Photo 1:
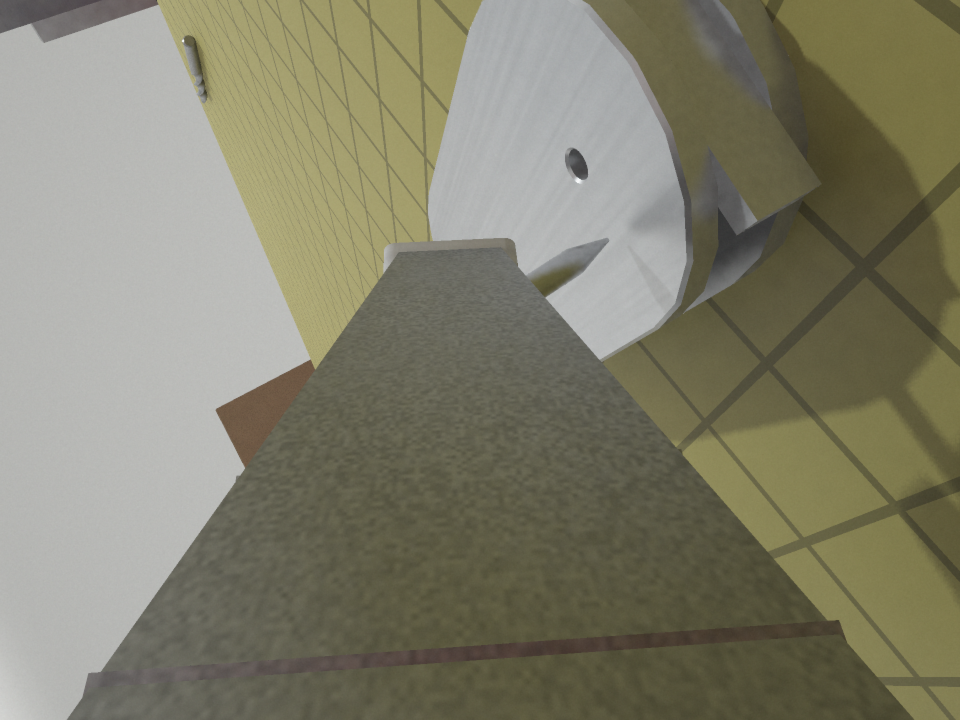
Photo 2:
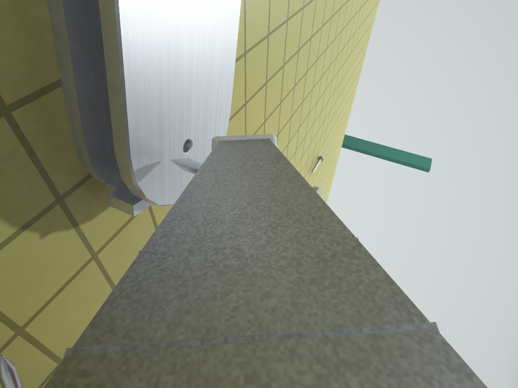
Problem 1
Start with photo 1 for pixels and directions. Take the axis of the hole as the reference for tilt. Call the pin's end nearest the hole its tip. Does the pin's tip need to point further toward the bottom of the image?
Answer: Yes

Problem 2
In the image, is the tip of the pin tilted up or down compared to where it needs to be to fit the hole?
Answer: up

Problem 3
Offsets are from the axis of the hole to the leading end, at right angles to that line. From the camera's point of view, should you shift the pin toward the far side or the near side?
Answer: The far side

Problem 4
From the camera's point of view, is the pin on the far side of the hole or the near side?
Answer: The near side

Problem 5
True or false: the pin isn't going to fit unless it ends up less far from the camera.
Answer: False

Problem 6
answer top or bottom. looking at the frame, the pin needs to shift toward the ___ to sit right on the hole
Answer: top

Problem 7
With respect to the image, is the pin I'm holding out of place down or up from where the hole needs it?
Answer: down

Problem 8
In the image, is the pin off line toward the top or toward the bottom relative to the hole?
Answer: Toward the bottom

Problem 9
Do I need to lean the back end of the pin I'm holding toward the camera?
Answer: Yes.
